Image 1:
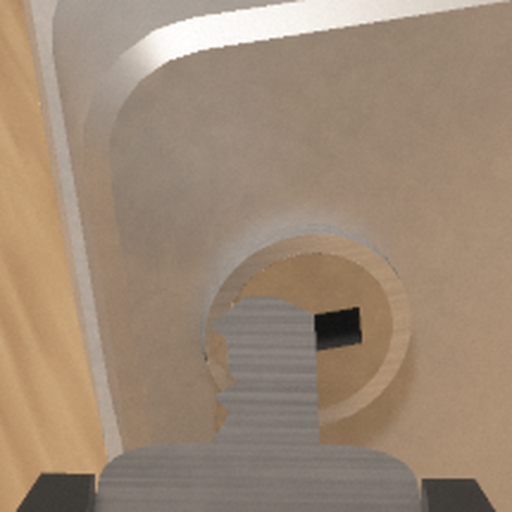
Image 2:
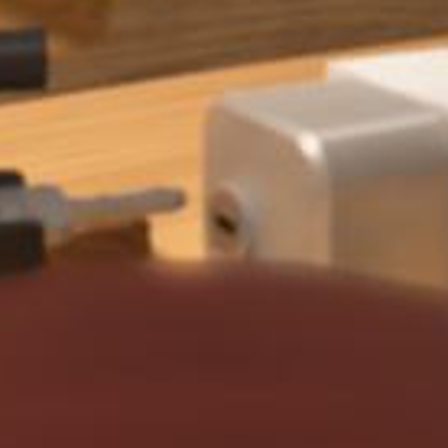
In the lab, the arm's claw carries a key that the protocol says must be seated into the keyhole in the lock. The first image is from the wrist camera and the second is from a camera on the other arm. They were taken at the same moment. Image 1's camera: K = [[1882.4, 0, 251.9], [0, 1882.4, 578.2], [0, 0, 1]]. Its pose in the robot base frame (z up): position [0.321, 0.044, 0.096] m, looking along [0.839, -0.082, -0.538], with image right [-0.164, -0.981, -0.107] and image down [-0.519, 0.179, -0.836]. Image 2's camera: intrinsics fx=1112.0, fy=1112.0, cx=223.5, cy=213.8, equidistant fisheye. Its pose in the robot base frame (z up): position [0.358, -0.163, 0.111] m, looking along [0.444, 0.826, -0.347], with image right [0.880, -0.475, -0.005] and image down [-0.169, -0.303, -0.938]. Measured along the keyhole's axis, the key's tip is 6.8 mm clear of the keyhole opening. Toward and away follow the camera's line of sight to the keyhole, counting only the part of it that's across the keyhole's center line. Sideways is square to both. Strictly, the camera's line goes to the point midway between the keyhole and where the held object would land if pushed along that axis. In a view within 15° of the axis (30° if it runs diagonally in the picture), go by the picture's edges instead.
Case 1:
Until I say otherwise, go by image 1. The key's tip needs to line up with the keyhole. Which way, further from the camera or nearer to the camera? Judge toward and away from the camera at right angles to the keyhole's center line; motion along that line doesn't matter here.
further

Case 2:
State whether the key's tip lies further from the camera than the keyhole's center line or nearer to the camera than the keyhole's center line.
nearer

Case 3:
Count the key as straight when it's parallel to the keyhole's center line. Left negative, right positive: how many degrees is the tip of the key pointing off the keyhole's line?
10°

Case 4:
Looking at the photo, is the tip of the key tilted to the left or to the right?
To the right.

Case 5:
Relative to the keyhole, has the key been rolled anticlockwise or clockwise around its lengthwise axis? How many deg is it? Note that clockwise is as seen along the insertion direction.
7 degrees clockwise

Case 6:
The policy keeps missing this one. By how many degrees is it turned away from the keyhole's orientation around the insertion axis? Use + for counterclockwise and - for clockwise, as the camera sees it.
-7°
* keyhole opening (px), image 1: (308, 333)
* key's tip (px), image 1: (260, 312)
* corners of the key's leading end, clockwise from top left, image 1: (244, 296), (276, 296), (275, 327), (244, 327)
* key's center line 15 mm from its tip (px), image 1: (259, 403)
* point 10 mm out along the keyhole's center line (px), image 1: (333, 387)
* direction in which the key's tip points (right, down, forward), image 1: [0.01, -0.54, 0.84]
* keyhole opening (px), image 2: (225, 224)
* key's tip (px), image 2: (185, 196)
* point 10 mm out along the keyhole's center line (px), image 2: (181, 233)
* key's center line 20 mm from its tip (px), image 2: (88, 208)
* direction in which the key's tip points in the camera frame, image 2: [0.95, -0.12, 0.29]
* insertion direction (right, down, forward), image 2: [0.88, -0.17, 0.44]
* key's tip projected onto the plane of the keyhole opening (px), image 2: (214, 191)
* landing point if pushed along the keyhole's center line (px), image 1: (246, 277)

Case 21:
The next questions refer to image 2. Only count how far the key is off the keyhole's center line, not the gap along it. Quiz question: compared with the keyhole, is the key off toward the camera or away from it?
Away from it

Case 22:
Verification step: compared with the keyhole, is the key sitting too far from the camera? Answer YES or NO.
YES

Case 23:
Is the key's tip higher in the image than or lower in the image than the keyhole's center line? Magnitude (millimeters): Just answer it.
7.1 mm higher
